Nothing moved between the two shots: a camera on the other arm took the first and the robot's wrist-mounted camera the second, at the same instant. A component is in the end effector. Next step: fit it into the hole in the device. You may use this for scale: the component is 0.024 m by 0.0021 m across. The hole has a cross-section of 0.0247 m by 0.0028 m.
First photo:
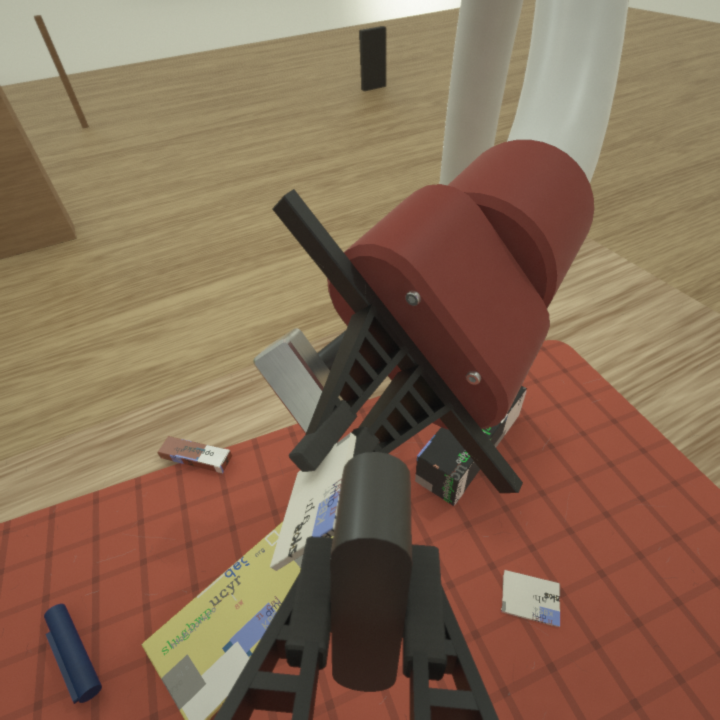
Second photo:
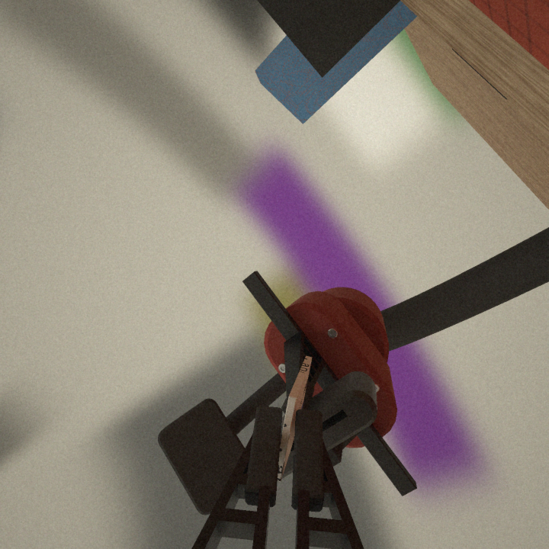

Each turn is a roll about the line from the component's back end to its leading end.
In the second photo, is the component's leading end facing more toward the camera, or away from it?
away
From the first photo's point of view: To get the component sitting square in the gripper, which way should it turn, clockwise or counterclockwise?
clockwise
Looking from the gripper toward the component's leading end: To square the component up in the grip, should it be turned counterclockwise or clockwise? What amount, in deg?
7° counterclockwise
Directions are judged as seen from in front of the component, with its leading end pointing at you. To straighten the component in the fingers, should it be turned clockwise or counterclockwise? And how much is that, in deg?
7° clockwise
